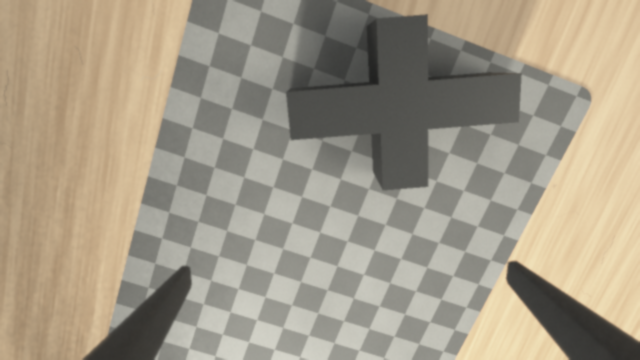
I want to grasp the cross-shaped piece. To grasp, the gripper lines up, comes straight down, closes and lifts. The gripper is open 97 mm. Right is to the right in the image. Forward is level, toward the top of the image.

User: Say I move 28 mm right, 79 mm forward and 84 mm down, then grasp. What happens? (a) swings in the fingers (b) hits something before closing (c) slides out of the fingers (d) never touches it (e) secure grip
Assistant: e

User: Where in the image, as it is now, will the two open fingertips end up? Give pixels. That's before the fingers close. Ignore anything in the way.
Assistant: [291, 27] and [503, 25]

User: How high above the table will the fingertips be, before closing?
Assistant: 10 mm

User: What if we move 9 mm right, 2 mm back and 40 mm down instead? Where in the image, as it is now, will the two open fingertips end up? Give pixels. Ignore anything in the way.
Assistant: [242, 229] and [481, 225]

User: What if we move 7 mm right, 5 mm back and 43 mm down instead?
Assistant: [239, 234] and [473, 230]

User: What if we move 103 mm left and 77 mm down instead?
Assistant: [26, 197] and [225, 194]

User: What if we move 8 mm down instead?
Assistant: [198, 263] and [495, 259]
